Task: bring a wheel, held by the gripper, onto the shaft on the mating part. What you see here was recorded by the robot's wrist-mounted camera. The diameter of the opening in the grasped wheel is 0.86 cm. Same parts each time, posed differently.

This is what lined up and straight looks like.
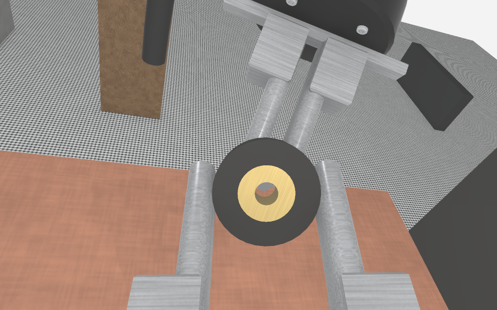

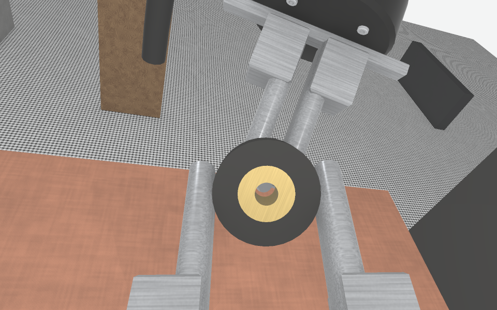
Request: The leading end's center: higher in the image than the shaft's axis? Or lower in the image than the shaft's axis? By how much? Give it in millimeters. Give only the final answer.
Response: 0 mm
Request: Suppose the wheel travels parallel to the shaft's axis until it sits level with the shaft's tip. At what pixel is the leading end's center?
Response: (263, 183)
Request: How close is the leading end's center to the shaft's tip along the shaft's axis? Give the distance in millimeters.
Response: Can't tell exactly when looking along the axis: probably 0 to 14 mm. A side view would settle it.

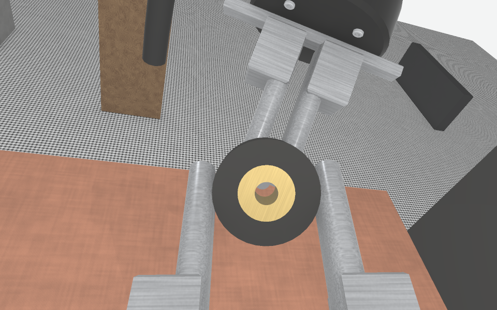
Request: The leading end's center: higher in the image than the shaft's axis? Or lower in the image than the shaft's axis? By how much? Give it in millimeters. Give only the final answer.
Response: 0 mm
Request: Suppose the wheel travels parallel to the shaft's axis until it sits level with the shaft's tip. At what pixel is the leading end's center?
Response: (263, 180)
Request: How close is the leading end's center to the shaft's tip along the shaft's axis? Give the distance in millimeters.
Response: Can't tell exactly when looking along the axis: probably 4 to 19 mm. A side view would settle it.

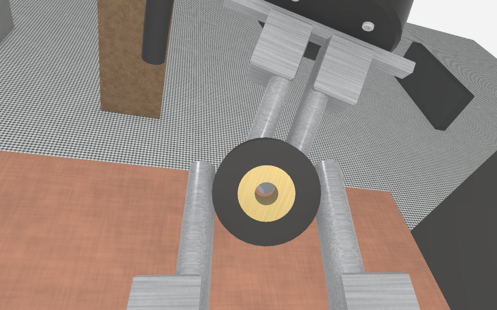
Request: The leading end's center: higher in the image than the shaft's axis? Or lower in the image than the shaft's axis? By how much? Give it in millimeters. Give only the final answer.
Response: 0 mm
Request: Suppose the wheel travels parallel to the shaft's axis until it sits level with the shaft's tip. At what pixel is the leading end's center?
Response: (264, 185)
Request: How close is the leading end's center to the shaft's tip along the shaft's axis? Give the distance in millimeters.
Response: Can't tell exactly when looking along the axis: probably 0 to 9 mm. A side view would settle it.

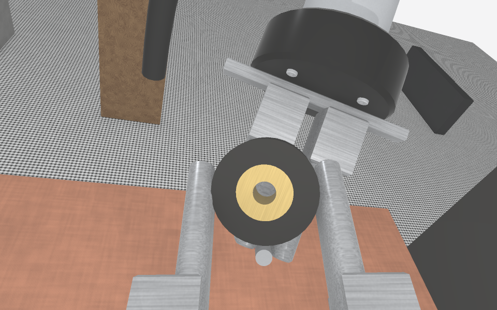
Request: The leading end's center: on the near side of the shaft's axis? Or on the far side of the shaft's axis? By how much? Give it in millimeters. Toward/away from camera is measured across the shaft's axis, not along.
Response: 31 mm to the near side
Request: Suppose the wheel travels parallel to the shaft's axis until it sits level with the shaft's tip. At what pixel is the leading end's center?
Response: (266, 184)
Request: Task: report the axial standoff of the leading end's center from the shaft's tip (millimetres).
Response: 4

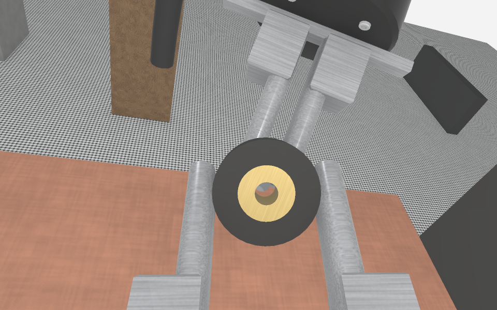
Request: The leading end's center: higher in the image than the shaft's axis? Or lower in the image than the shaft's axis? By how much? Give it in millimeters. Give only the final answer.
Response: 1 mm lower
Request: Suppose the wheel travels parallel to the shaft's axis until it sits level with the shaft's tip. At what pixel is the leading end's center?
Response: (264, 184)
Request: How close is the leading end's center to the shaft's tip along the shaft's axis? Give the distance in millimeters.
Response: Can't tell exactly when looking along the axis: probably 0 to 10 mm. A side view would settle it.

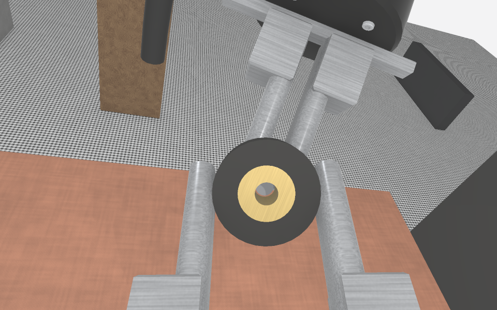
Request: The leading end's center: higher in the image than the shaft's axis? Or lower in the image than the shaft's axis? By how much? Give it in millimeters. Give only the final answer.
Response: 0 mm
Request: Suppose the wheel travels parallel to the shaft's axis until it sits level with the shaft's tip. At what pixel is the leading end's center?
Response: (264, 186)
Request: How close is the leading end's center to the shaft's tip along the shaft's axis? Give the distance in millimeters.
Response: Can't tell exactly when looking along the axis: probably 0 to 7 mm. A side view would settle it.

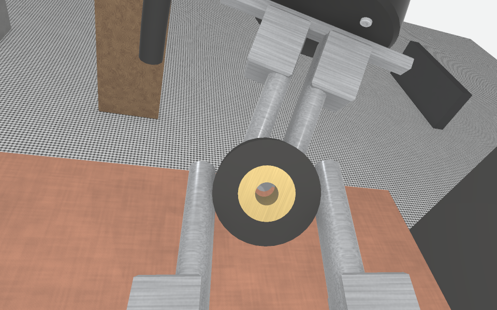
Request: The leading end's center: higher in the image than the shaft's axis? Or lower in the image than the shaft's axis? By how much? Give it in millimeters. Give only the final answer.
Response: 1 mm lower
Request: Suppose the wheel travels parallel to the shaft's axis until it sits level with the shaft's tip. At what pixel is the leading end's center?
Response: (264, 185)
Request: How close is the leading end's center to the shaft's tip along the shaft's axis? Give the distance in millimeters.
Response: Can't tell exactly when looking along the axis: probably 0 to 8 mm. A side view would settle it.
